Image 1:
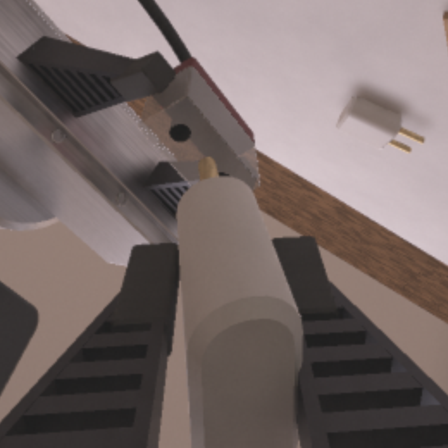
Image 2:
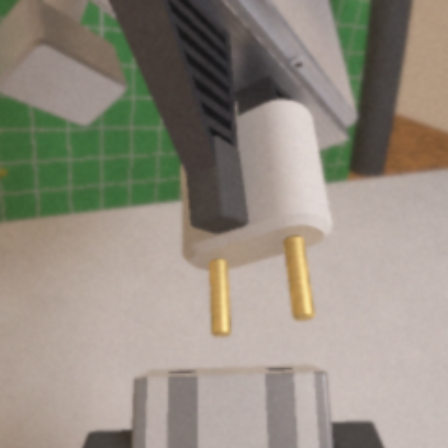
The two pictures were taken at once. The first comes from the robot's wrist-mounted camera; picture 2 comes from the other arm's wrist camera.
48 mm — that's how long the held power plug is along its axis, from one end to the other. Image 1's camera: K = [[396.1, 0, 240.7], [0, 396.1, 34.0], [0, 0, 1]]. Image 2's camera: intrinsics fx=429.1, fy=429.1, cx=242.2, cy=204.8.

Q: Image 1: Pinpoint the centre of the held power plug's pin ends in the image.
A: [207, 197]
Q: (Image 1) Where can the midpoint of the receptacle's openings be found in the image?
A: [201, 157]
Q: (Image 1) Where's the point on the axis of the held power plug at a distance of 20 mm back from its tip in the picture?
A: [219, 257]
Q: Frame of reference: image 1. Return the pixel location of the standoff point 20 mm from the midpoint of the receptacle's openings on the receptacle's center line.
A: [197, 217]
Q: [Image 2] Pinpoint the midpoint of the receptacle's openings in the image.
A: [231, 370]
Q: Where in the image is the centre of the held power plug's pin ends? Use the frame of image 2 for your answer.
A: [260, 327]
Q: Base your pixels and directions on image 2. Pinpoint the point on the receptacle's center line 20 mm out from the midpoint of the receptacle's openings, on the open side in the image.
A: [229, 268]
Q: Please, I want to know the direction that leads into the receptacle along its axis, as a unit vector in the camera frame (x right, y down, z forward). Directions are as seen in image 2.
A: [0.03, 0.96, -0.27]
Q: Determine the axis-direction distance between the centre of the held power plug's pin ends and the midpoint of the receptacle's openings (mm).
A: 8
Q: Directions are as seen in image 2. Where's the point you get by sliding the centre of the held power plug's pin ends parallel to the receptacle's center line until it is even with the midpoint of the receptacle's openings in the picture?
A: [262, 370]
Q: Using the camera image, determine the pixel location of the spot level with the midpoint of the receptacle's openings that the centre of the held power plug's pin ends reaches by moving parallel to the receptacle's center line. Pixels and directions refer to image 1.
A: [208, 175]
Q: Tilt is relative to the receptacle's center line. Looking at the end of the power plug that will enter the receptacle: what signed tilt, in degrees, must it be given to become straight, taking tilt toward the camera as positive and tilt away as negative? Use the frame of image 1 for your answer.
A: 9.0°
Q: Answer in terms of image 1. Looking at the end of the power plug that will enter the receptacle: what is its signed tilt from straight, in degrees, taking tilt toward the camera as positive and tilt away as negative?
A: -9.0°
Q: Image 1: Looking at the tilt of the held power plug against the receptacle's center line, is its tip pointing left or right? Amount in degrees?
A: 8.4° left
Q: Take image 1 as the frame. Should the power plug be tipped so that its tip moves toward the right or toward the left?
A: Its tip should move toward the right.
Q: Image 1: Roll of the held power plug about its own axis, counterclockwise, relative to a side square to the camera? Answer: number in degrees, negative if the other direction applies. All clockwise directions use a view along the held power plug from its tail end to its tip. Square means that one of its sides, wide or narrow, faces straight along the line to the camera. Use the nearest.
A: -7.9
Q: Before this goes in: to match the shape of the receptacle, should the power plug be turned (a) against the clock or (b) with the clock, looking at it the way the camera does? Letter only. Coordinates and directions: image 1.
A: a
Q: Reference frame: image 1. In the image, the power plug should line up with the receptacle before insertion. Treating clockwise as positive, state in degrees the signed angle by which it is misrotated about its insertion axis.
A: +33.5°
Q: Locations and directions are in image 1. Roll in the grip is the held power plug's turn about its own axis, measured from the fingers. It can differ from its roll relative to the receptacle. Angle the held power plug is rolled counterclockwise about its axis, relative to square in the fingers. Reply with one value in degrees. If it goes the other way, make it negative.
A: 0.1
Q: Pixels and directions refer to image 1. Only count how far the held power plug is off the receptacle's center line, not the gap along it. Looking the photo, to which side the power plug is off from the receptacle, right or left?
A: Right
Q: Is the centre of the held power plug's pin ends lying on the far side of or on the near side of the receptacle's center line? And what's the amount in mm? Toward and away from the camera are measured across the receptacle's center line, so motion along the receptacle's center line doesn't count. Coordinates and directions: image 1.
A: 6 mm to the far side
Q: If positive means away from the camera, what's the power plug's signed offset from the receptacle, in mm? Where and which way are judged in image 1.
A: +6 mm
